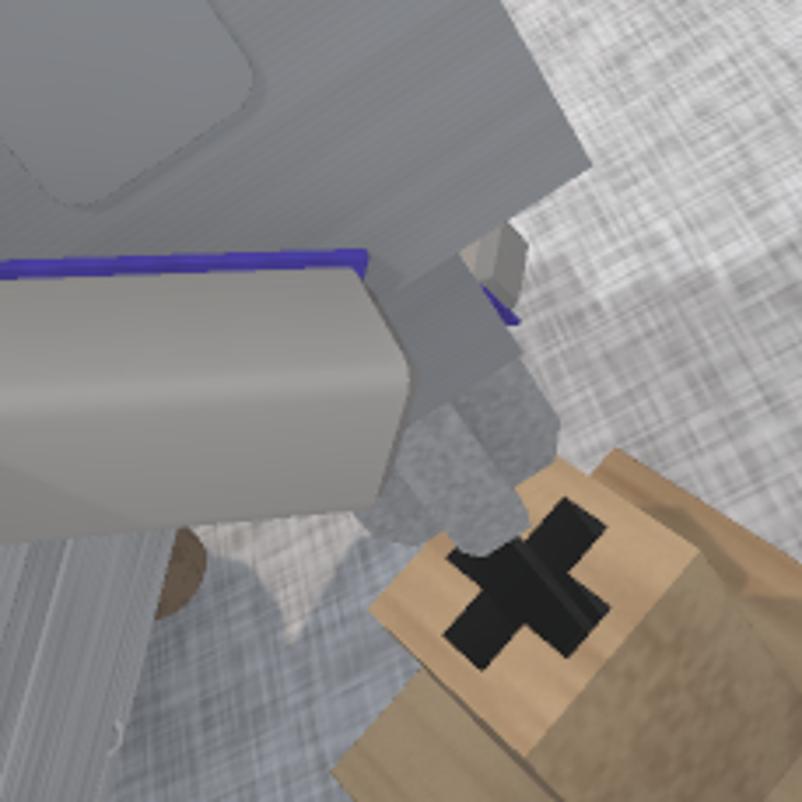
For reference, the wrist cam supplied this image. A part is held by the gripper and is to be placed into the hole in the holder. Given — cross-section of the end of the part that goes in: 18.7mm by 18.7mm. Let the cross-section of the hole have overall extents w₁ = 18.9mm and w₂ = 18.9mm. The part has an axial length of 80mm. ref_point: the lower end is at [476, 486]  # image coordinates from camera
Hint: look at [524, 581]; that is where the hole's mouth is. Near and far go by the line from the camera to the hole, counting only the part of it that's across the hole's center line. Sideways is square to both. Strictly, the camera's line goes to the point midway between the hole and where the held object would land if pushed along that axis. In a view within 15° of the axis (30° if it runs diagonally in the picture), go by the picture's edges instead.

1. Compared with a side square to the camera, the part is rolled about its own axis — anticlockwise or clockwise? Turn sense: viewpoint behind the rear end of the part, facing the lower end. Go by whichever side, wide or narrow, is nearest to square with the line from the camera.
clockwise
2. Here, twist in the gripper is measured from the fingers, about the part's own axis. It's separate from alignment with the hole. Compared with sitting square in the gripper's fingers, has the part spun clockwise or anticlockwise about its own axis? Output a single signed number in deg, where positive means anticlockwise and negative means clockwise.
-0.7
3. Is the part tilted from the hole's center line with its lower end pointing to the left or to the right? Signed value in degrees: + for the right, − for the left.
-1.9
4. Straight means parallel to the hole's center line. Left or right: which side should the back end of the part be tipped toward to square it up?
Left
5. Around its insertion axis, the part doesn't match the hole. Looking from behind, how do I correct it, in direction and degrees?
Counter-clockwise by 19.3°
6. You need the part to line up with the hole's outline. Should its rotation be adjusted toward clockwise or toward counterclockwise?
It should be adjusted toward counterclockwise.
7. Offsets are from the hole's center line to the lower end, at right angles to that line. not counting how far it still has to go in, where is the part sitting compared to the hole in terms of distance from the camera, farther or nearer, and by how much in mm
nearer, 7.0 mm
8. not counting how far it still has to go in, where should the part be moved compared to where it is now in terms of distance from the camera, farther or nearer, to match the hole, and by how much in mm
farther, 7.0 mm
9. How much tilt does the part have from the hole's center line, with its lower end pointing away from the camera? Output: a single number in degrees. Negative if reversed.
-0.4
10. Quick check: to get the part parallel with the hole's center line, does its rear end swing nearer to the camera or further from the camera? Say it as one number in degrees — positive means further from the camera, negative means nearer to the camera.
-0.4
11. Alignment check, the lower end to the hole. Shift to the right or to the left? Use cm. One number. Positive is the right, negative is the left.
-0.22
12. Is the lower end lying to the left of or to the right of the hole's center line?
right
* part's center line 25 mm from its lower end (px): [343, 306]
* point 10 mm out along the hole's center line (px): [480, 528]
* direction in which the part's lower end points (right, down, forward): [0.51, 0.69, 0.51]
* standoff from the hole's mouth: 2.26 cm
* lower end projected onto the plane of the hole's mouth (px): [580, 614]
